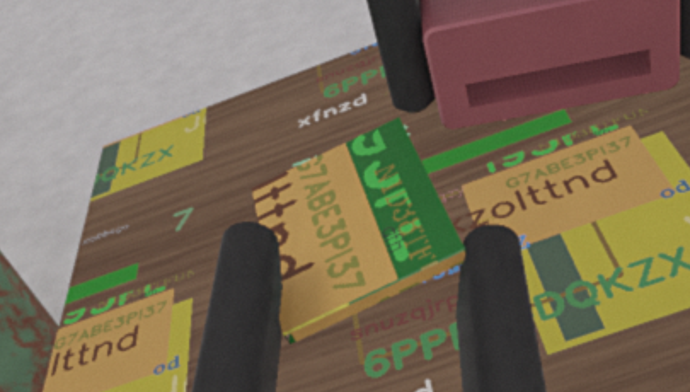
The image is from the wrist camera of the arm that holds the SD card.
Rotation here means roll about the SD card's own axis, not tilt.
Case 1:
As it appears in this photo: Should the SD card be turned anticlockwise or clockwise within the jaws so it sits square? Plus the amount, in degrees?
Clockwise, 23 degrees
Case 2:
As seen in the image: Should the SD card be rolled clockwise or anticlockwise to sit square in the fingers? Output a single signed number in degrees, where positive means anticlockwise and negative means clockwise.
-23
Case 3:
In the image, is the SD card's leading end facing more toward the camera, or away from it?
Away
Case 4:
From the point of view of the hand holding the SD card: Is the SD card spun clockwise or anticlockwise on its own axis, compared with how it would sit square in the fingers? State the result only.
Anticlockwise
